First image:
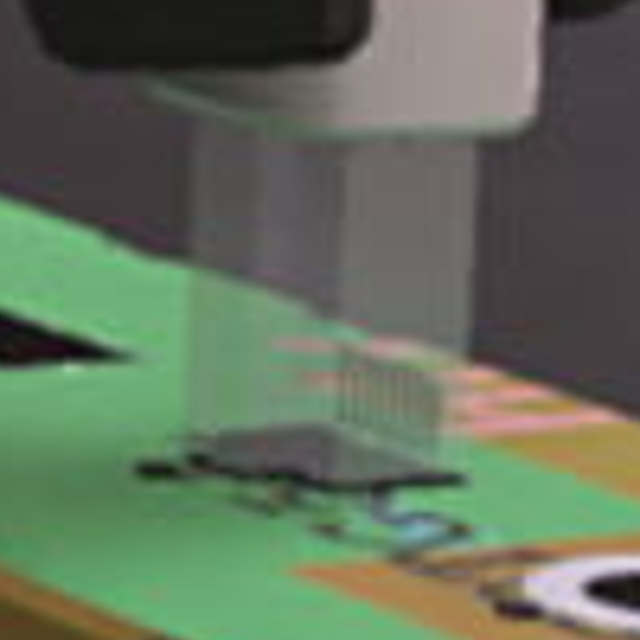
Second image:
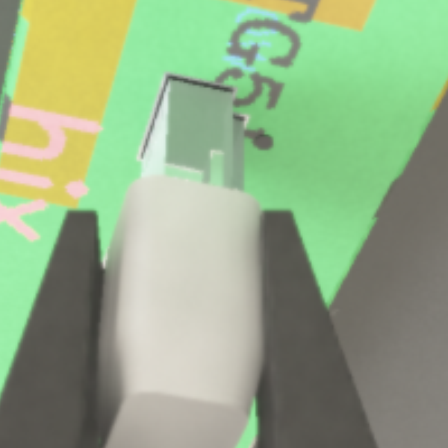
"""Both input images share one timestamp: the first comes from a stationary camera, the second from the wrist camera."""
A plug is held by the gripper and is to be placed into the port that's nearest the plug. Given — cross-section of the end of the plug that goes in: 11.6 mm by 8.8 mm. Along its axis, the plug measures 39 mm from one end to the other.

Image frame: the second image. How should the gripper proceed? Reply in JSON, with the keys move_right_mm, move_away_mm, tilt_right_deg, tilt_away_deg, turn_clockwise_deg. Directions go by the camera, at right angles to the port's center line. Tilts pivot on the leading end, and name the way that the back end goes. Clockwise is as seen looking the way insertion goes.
{"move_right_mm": -0.1, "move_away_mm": -0.1, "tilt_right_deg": 0, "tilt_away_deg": 0, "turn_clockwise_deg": 0}
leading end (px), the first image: [321, 456]
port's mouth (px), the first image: [324, 459]
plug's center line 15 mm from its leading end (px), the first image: [336, 108]
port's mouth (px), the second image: [185, 124]
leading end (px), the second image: [186, 125]
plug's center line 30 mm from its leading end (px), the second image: [177, 354]
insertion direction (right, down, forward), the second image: [0.03, -0.75, 0.66]
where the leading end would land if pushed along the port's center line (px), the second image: [186, 124]
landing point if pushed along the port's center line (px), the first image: [321, 459]
